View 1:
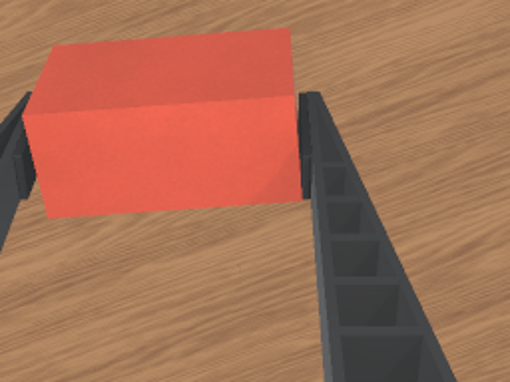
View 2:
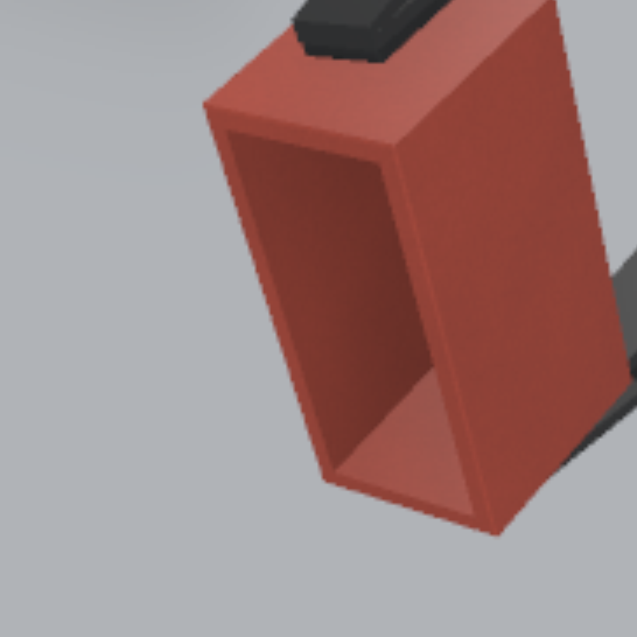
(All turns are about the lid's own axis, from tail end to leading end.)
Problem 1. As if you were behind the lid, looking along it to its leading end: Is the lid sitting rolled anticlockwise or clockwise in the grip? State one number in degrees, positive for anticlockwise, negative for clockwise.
4.9
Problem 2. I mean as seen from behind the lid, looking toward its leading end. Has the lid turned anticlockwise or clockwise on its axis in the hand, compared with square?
Anticlockwise
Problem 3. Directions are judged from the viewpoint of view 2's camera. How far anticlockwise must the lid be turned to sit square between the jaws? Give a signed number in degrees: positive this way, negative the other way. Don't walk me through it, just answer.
4.9
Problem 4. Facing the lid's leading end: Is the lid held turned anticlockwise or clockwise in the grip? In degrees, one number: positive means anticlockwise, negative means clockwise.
-4.9
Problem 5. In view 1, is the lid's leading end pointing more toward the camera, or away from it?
Away
